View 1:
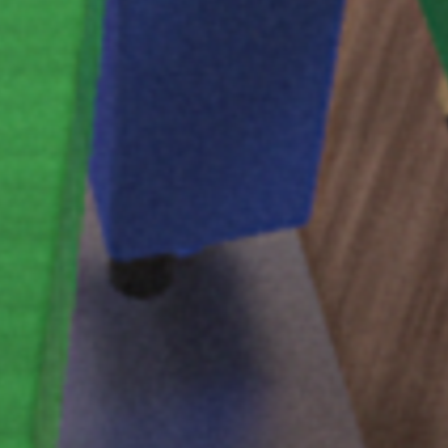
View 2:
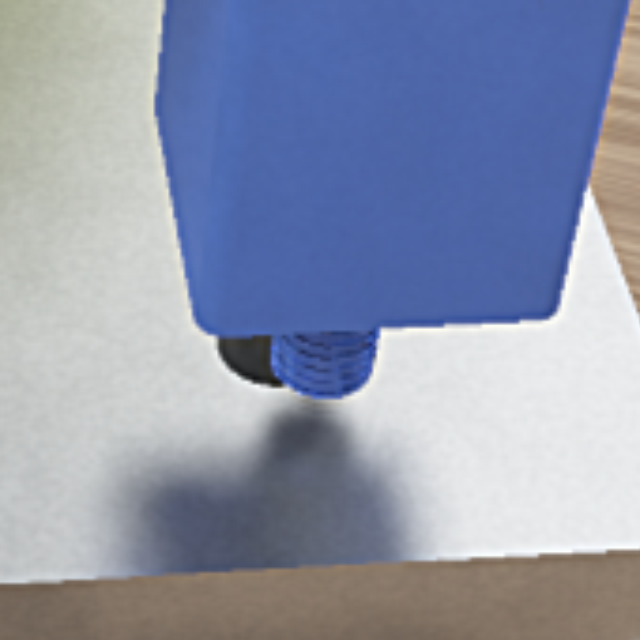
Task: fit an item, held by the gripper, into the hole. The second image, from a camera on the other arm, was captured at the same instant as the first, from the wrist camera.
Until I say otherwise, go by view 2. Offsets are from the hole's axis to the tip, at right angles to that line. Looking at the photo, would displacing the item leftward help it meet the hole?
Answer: Yes
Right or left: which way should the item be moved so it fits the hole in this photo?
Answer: left
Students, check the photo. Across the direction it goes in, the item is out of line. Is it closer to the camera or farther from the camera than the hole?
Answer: Closer
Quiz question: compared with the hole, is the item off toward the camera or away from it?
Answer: Toward it
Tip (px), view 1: (181, 230)
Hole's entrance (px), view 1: (140, 270)
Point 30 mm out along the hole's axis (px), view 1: (150, 141)
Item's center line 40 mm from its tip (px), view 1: (199, 43)
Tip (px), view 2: (321, 363)
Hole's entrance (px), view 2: (271, 345)
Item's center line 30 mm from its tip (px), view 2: (369, 57)
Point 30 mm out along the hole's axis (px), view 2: (311, 53)
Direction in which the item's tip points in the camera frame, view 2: [-0.01, 0.73, 0.68]
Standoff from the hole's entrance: 4 mm
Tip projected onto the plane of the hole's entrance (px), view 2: (315, 399)
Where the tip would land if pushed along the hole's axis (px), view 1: (180, 246)
